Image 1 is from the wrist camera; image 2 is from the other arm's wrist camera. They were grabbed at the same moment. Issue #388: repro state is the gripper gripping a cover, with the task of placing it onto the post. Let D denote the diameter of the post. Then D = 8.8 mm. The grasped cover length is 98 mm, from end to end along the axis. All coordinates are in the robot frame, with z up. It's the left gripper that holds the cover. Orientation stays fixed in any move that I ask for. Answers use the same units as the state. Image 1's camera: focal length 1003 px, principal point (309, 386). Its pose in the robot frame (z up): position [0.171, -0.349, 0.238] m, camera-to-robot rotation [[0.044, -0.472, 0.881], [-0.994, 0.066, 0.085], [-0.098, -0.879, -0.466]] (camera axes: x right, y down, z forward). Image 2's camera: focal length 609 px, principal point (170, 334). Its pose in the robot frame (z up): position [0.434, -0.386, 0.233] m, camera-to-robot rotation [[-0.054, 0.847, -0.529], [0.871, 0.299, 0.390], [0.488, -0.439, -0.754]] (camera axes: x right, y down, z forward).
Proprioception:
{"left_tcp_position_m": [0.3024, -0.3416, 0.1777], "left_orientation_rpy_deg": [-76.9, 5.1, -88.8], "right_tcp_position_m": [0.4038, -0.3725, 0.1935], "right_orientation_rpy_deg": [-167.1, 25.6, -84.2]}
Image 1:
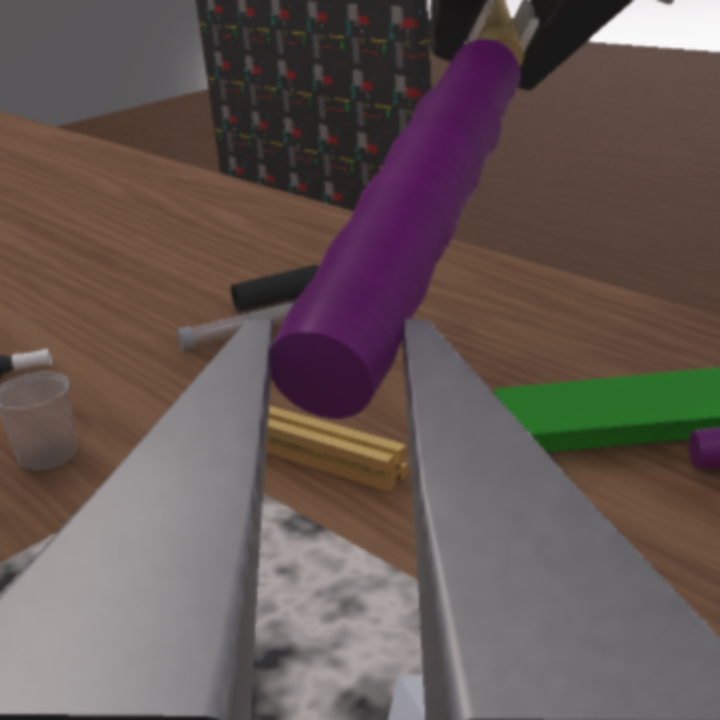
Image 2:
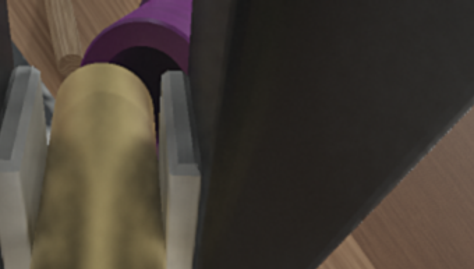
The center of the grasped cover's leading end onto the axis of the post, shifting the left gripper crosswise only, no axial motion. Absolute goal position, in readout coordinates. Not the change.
[0.3024, -0.3458, 0.1775]
